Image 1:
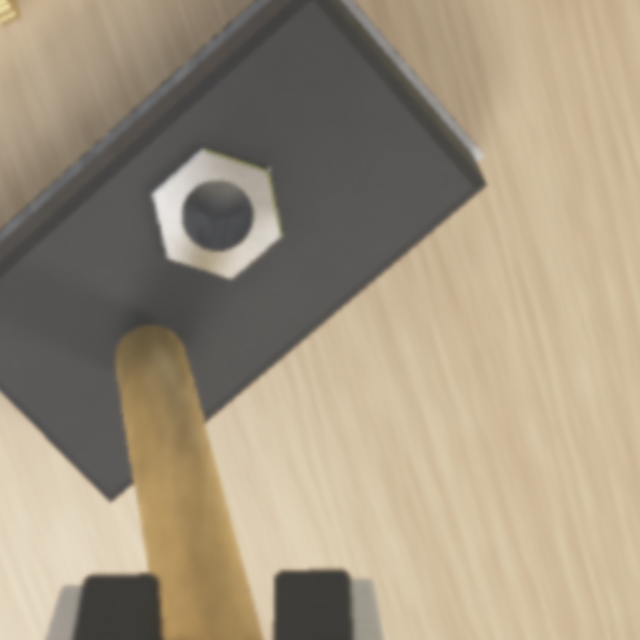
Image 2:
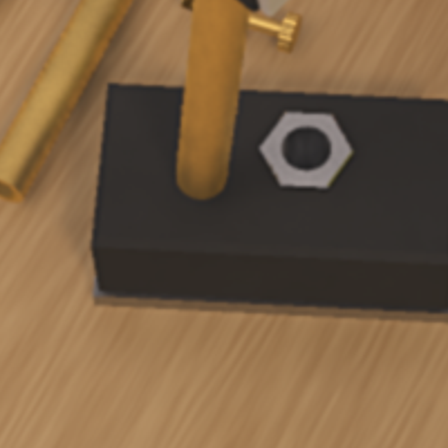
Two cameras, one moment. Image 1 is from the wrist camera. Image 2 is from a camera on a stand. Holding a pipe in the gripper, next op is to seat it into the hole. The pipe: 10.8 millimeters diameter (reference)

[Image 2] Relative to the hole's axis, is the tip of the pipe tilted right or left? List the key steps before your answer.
Tip at (201, 176)
50 mm back along its center line: (213, 79)
If it were straight, that would be at (191, 61)
The difference has a component of 21.2 px right
At about 5.06 px/mm, that's 21.2 / 5.06 = 4.2 mm
Its back end leans asin(4.2 / 50) = 5° that way, so its tip points left
Answer: left
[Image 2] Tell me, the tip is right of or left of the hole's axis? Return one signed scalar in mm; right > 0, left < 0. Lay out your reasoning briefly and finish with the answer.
Tip at (201, 176), hole at (306, 148)
Gap along the axis ≈ 2.7 mm
Pushed straight in, it lands at (201, 181)
Its miss has a component of 106.0 px left
Scale that way ≈ 4.61 px/mm
Offset = 106.0 / 4.61 = 23.0 mm
Answer: -23.0
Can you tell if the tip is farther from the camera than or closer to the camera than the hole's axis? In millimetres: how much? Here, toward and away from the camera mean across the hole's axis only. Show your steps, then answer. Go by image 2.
Image 2: tip at (201, 176), hole at (306, 148)
Image 1: tip at (150, 359), hole at (217, 216)
Let g be the gap along the axis, d the offset away from image 2's camera, and s the offset to the right in image 2
s ≈ -23.0 mm
In image 2 it looks -5.8 mm out along the axis: 0.46 g + 0.89 d + 0.04 s = -5.8
In image 1 it looks 22.8 mm out along the axis: 0.22 g - 0.57 d - 0.79 s = 22.8
Solving: g = 2.9 mm, d = -7.0 mm
Answer: 7.0 mm closer
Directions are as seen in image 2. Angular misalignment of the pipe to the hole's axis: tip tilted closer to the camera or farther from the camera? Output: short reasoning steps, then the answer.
If it were straight, the pipe would be seen about 27° from end-on
It's seen about 23° from end-on
Its back end leans 27 - 23 = 4° closer to the camera, so its tip points farther from the camera
Answer: farther
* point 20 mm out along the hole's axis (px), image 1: (213, 247)
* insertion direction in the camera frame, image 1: [-0.02, -0.36, 0.93]
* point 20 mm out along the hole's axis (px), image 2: (306, 104)
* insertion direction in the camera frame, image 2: [0.00, 0.45, 0.89]
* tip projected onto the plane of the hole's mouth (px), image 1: (151, 354)
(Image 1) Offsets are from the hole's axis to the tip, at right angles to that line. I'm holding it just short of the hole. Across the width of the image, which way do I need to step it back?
To the right.
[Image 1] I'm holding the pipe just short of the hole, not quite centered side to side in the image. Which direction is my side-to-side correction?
Rightward.
